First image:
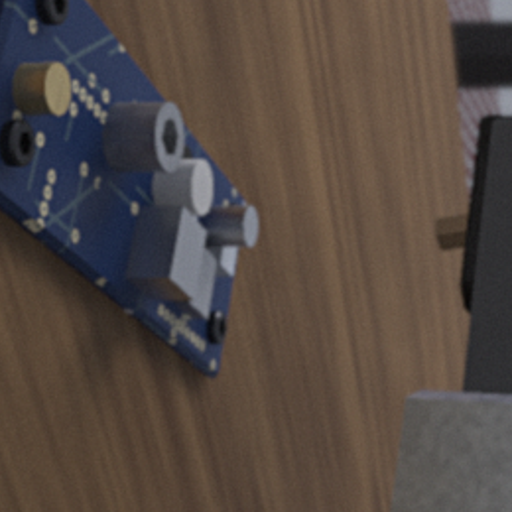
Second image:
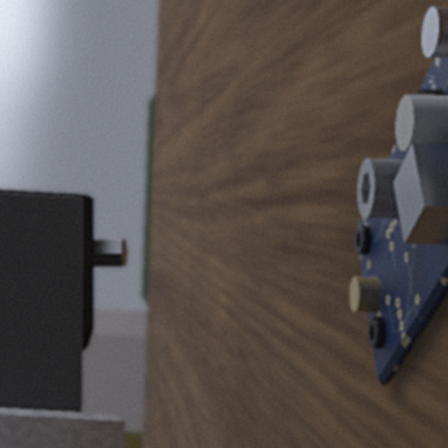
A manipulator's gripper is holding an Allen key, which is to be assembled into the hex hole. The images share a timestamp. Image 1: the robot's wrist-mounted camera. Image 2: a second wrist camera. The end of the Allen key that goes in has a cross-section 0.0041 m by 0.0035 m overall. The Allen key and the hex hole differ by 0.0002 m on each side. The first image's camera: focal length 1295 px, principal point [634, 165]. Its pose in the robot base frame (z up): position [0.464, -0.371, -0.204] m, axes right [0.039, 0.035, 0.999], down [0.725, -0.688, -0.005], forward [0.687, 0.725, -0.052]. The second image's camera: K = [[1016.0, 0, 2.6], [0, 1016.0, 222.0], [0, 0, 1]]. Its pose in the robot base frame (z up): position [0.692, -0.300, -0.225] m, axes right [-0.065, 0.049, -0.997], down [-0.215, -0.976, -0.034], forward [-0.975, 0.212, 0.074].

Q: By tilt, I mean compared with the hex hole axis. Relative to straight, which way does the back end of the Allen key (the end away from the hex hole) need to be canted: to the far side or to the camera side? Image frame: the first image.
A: Far side
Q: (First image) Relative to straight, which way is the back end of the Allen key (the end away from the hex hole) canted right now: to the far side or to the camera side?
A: Camera side
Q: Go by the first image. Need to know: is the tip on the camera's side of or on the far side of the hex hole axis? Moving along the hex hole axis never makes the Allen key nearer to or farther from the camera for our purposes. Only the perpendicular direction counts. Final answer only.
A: Camera's side
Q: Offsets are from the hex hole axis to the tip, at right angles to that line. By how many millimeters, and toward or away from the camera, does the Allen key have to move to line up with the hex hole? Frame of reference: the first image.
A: 4.4 mm away from the camera.
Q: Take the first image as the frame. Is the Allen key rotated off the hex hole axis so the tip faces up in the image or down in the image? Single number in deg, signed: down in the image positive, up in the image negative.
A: 9
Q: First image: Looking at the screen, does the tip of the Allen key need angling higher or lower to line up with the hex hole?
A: Higher
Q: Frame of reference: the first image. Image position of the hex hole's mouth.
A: [170, 137]
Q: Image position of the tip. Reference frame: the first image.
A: [440, 234]
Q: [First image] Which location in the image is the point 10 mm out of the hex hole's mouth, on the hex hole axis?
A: [258, 136]
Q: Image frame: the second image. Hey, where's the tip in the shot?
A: [125, 252]
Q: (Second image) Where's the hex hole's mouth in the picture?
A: [365, 188]
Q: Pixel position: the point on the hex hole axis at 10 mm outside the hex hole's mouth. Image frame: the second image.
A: [288, 186]
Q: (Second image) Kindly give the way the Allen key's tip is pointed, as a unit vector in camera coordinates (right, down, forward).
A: [0.96, -0.03, -0.29]
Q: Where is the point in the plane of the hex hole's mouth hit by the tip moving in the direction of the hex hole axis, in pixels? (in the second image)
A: [378, 261]
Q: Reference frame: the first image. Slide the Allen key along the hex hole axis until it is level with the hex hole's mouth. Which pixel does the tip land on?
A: [153, 234]
